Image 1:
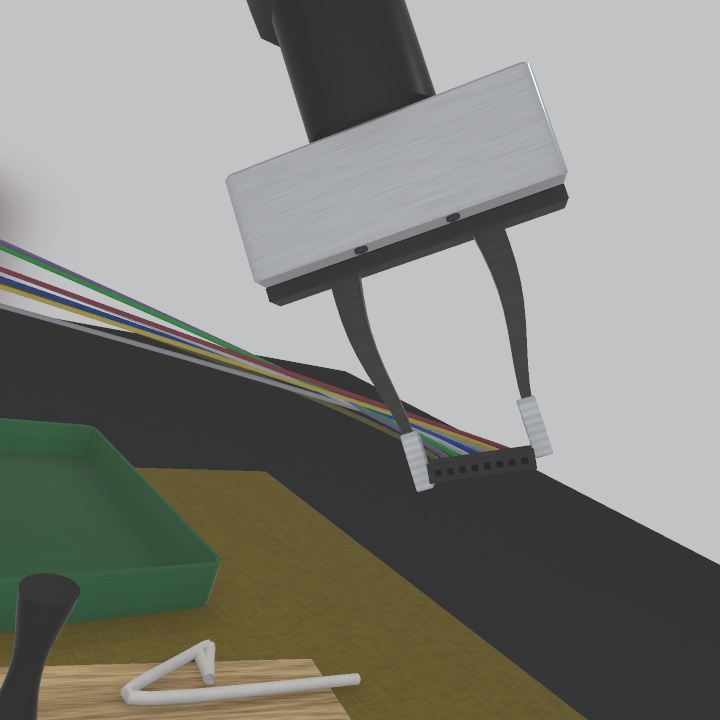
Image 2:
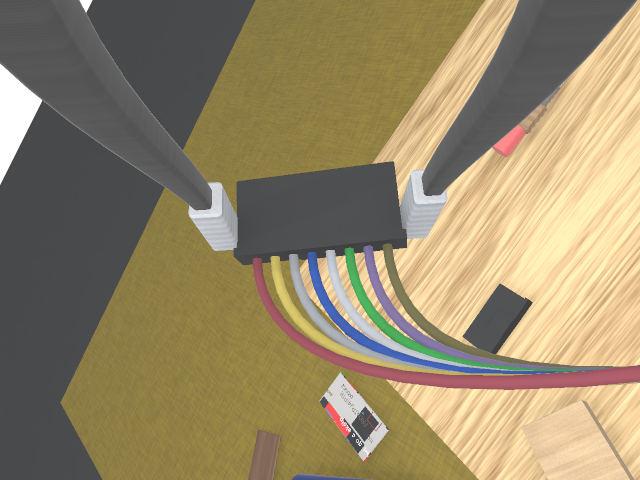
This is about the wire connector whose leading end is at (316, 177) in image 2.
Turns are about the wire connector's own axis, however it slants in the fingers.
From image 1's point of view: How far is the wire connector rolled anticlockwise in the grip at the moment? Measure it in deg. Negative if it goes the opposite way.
-7.9
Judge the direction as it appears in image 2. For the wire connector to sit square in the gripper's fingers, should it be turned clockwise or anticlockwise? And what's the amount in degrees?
Clockwise, 7.9°
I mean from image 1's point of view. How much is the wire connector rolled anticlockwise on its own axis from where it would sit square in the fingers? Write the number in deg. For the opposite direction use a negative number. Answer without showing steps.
-7.9
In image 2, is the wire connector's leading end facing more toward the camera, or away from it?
Away
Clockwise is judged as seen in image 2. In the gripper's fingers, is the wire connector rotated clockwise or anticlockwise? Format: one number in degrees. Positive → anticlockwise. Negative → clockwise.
7.9
